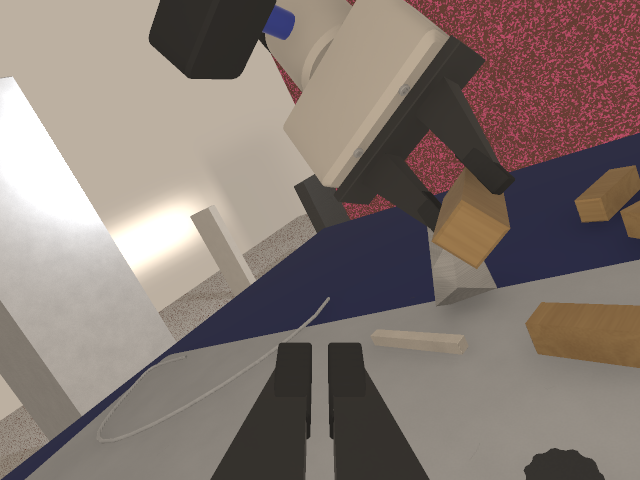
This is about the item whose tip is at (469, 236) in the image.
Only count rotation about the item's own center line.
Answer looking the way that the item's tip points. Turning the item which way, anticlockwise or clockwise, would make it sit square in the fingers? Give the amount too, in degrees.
Anticlockwise, 7.9°

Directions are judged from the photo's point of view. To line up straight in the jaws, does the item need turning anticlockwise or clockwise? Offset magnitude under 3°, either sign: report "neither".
Clockwise

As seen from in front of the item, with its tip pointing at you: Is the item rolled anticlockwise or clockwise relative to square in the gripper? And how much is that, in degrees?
Anticlockwise, 7.9°

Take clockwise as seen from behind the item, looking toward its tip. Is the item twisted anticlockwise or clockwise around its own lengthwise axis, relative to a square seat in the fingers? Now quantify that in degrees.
Clockwise, 7.9°
